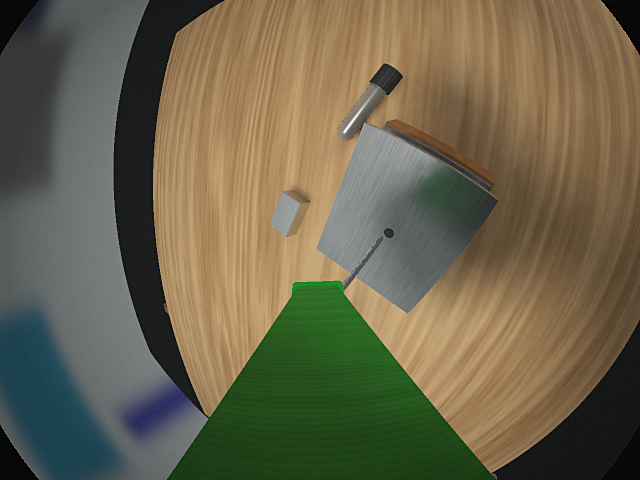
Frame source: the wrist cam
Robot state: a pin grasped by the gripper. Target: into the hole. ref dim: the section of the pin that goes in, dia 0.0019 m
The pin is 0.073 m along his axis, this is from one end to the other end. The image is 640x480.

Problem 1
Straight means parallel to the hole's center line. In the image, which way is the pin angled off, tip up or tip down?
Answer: Tip down
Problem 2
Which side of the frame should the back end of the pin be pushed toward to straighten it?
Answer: Left
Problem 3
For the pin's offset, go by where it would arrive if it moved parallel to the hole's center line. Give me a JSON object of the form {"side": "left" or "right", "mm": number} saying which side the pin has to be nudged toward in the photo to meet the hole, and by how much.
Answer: {"side": "right", "mm": 0.9}
